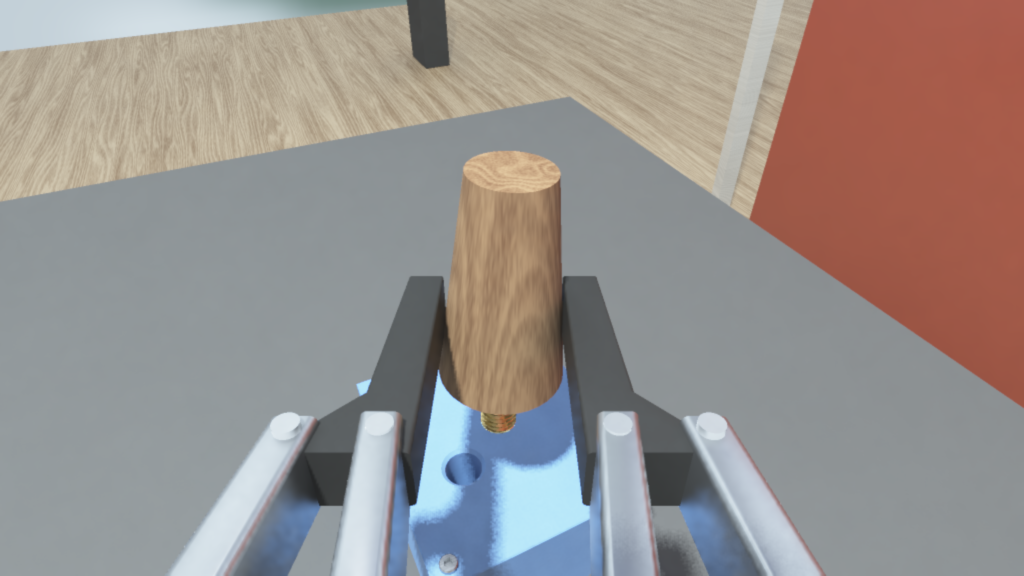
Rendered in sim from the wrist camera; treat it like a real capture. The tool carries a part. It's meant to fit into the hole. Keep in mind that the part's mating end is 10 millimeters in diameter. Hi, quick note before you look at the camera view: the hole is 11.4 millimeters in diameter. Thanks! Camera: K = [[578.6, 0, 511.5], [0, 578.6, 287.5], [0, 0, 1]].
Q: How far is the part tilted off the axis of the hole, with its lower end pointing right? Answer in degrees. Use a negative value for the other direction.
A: -4
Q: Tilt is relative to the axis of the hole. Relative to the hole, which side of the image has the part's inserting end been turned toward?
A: Left
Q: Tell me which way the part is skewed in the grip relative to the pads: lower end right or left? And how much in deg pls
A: left, 3 degrees
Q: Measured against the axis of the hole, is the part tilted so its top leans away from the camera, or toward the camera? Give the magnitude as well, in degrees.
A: away, 2 degrees
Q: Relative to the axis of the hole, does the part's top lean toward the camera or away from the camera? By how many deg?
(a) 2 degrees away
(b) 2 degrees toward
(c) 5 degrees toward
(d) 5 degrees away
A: a
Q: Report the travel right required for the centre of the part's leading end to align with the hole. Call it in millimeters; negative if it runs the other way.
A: -11.0
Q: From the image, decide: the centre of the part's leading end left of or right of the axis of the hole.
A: right
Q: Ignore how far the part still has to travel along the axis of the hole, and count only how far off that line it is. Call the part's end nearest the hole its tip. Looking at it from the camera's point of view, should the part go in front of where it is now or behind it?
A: behind
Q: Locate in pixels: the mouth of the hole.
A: [463, 466]
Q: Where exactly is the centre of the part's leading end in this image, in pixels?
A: [498, 420]
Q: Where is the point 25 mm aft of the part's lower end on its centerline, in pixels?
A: [501, 353]
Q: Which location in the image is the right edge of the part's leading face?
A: [515, 419]
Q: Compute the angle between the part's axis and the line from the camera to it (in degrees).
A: 41 degrees
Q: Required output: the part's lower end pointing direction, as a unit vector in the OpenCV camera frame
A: [-0.05, 0.80, 0.59]
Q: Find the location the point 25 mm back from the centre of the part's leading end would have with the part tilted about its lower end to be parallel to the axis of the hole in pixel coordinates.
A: [495, 356]
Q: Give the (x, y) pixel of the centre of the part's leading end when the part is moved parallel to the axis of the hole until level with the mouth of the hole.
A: [500, 471]
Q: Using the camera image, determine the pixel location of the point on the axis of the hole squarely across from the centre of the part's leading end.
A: [458, 415]
